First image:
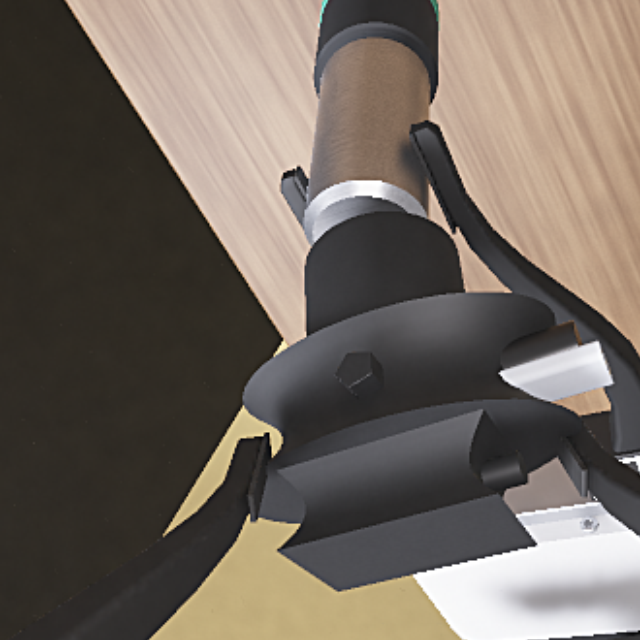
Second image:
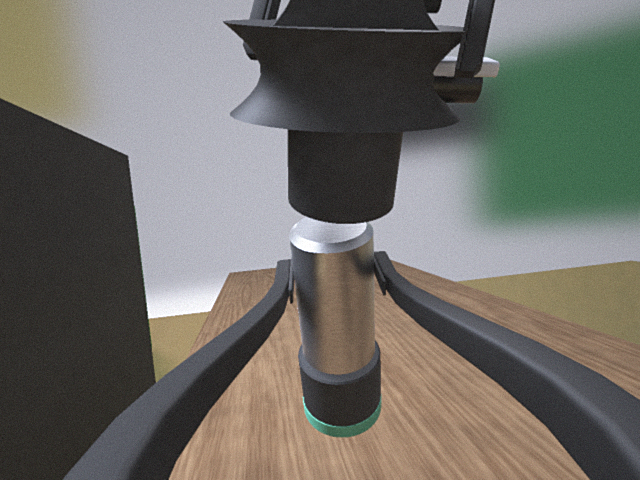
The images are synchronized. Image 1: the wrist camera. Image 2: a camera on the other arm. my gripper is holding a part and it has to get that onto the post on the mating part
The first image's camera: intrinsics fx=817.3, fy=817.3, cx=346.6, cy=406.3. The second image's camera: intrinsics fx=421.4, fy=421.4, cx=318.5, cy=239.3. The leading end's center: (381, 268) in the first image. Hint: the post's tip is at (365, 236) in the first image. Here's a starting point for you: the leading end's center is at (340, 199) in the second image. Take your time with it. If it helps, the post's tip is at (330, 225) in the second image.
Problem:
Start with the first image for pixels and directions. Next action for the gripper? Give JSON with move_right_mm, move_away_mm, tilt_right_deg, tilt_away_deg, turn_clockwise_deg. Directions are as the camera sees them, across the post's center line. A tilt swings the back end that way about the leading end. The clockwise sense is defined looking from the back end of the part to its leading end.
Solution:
{"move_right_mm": -3.5, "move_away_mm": 0.4, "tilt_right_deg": -6, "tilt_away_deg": 0, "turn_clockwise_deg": 0}

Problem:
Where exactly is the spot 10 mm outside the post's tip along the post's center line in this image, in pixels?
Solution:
(363, 274)

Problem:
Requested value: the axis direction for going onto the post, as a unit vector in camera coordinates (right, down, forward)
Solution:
[0.06, -0.83, 0.55]

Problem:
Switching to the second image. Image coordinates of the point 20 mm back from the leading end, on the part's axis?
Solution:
(345, 128)

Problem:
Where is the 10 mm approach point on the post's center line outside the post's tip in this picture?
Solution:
(328, 194)

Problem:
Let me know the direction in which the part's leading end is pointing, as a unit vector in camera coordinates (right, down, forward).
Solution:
[-0.03, 0.86, 0.51]

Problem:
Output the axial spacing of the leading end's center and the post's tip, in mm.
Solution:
8.5

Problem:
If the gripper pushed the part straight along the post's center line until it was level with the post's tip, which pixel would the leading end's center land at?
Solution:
(342, 226)

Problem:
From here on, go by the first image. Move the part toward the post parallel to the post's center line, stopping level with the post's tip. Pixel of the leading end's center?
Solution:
(383, 235)
